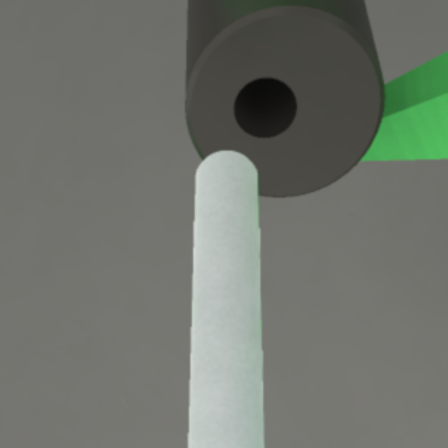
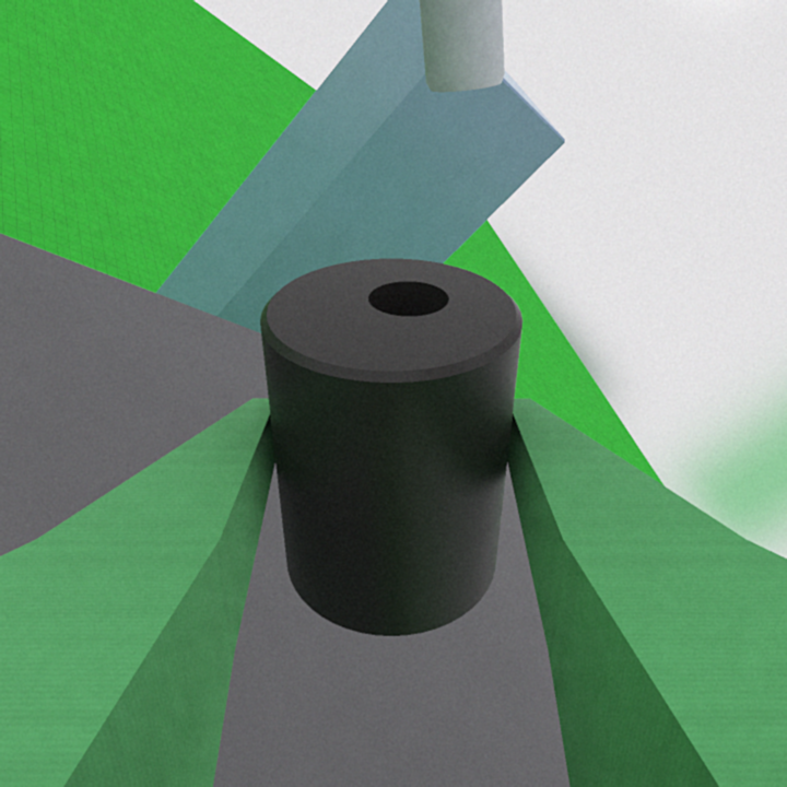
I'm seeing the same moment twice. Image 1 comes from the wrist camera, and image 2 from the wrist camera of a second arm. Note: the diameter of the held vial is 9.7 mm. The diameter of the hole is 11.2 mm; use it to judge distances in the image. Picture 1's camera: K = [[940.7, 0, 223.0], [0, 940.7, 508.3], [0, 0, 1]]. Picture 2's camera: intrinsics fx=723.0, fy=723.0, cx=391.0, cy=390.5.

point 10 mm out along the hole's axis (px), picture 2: x=409, y=228
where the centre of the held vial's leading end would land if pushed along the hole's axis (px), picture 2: x=455, y=284
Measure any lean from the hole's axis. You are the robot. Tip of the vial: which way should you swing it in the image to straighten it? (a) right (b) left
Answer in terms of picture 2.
b
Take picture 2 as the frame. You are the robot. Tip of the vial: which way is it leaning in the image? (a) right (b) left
a
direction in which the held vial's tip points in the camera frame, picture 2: [0.11, 0.88, 0.47]
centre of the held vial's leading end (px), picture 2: x=465, y=86
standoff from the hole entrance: 26.6 mm
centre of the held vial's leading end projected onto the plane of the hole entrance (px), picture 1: x=224, y=88
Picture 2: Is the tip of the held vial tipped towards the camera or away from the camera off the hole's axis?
towards
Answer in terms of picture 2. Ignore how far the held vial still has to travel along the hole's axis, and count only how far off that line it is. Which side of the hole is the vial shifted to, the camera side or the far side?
The far side, 4.8 mm.
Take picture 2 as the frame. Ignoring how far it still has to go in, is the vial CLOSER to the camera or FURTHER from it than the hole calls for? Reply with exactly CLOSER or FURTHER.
FURTHER
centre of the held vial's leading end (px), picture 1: x=226, y=174
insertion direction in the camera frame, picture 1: [-0.01, -0.78, 0.63]
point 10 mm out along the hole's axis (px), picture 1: x=267, y=138
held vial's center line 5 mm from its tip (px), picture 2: x=463, y=41
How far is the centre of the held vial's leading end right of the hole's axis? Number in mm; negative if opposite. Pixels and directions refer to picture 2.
6.5
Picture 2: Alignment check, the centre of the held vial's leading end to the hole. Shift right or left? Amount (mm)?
left, 6.5 mm
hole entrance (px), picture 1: x=265, y=108
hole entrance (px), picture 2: x=408, y=298
